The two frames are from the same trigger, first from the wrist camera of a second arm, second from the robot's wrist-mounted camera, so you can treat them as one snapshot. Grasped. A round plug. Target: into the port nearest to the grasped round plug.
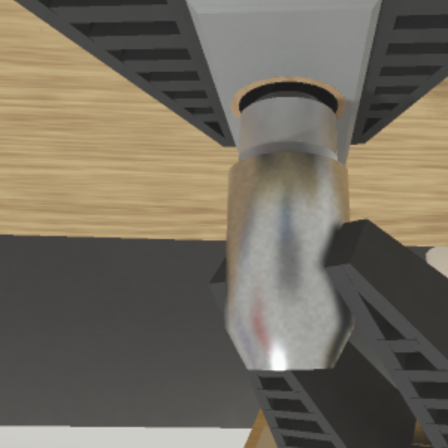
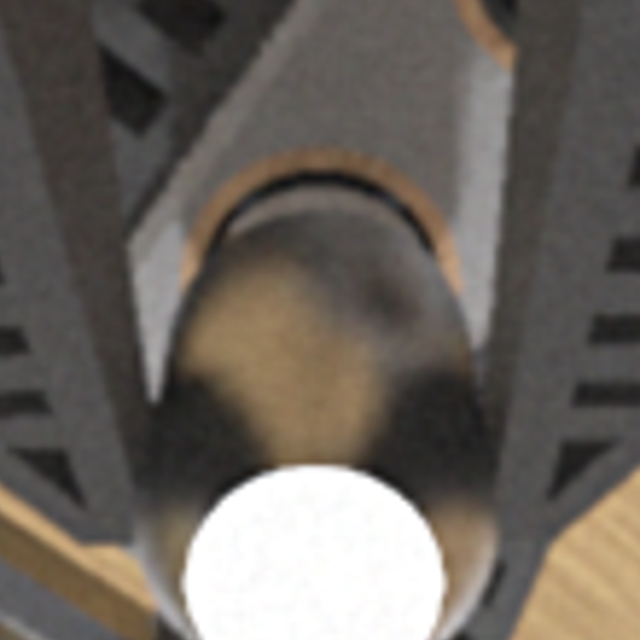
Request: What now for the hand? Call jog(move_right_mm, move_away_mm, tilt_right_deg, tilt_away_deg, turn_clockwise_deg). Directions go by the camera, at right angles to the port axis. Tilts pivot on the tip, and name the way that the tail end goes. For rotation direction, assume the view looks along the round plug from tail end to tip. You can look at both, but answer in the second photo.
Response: jog(0.0, -0.3, 0, 0, 0)
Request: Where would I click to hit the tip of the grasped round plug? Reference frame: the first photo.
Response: x=287, y=108
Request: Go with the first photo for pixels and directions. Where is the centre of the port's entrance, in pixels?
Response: x=288, y=107
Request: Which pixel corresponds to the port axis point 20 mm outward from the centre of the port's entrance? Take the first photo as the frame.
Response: x=289, y=205
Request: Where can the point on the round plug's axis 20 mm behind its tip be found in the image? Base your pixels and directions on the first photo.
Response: x=288, y=206
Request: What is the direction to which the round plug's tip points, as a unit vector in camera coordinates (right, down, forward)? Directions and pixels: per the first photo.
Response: [-0.02, -0.97, 0.25]
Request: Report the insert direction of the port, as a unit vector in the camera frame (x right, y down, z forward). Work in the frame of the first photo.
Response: [-0.02, -0.97, 0.25]
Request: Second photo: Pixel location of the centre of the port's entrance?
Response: x=320, y=292
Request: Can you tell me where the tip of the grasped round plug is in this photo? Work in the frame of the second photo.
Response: x=320, y=297
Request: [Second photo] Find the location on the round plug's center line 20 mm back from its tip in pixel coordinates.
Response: x=318, y=395
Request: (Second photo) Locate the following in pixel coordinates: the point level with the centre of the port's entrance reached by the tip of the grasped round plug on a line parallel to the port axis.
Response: x=320, y=296
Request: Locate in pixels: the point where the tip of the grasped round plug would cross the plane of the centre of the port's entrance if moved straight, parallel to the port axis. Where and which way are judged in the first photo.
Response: x=287, y=107
